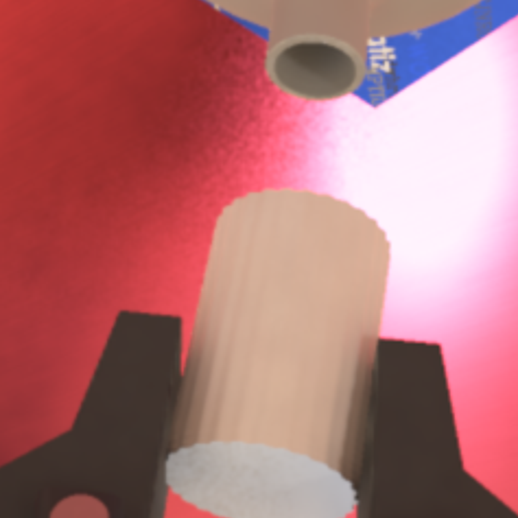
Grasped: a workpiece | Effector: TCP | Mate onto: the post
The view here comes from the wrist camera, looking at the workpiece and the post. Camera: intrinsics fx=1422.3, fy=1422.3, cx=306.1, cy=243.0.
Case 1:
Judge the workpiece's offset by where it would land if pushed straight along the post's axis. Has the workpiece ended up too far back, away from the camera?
Yes
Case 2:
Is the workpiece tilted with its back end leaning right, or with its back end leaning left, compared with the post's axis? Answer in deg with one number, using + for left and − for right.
4
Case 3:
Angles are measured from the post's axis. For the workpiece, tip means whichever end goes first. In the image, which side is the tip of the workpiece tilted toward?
Right
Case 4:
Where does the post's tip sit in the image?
[315, 70]
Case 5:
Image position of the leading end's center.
[303, 241]
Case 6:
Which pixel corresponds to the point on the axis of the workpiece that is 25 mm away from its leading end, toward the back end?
[262, 466]
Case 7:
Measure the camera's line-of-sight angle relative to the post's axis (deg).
49°
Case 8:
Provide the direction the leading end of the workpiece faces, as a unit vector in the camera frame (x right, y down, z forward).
[0.15, -0.82, 0.55]
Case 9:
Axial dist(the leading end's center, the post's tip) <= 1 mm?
No
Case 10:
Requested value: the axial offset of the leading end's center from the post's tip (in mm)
17.8 mm
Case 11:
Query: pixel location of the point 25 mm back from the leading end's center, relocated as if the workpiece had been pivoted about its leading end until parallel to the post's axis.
[280, 468]
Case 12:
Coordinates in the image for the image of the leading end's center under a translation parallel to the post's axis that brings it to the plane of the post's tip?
[317, 104]
